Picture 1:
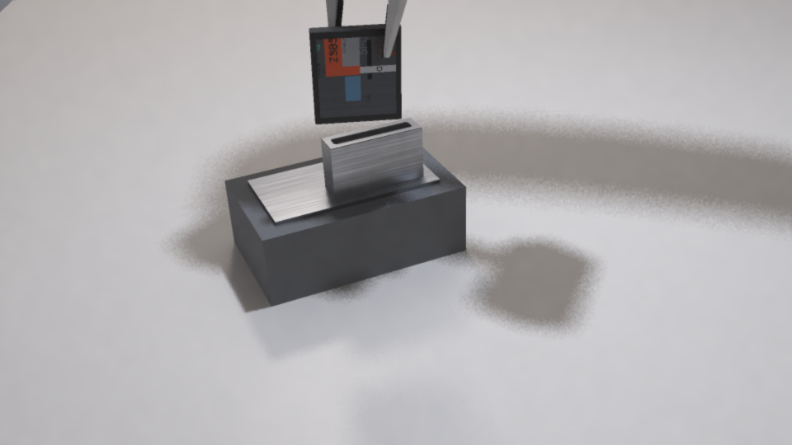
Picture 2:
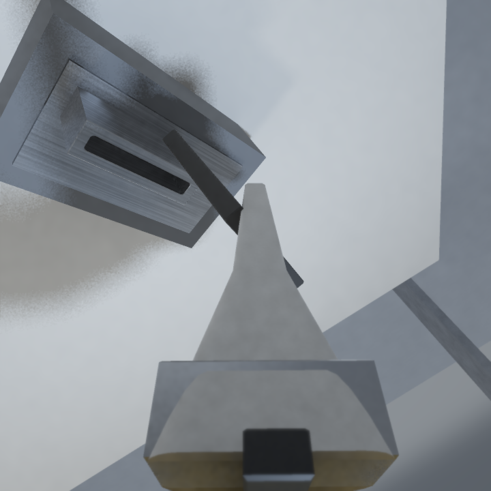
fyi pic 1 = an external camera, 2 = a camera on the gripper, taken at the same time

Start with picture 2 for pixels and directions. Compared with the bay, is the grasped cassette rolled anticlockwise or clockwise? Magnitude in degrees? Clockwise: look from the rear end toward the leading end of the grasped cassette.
clockwise, 18°
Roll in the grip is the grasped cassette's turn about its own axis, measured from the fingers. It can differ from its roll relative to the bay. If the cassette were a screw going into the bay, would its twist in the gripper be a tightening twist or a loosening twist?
It would be a loosening twist of 29 degrees.
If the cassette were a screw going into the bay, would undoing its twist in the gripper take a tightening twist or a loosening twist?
It would take a tightening twist of 29 degrees.
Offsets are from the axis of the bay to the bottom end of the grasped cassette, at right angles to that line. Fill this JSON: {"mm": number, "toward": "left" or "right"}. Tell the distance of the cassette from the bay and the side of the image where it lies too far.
{"mm": 26, "toward": "right"}
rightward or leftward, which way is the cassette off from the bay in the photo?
rightward
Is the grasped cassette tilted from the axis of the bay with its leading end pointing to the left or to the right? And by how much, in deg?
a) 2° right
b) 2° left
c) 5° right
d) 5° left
d
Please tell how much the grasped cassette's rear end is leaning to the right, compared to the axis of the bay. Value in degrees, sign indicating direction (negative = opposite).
5
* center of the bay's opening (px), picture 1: [371, 132]
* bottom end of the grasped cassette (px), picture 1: [358, 119]
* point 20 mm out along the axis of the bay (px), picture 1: [370, 107]
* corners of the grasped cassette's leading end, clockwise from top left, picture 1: [314, 119], [400, 113], [401, 119], [315, 124]
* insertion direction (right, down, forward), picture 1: [0.05, 0.85, 0.52]
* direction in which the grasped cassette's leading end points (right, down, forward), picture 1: [0.01, 0.81, 0.59]
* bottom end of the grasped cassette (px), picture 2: [203, 175]
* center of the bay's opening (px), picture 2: [142, 168]
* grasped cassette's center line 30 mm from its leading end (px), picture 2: [229, 206]
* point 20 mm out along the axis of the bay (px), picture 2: [151, 189]
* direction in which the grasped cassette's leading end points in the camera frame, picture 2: [-0.45, -0.58, 0.68]
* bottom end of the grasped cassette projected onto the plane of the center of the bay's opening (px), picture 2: [190, 152]
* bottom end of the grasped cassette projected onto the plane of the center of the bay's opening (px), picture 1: [360, 149]
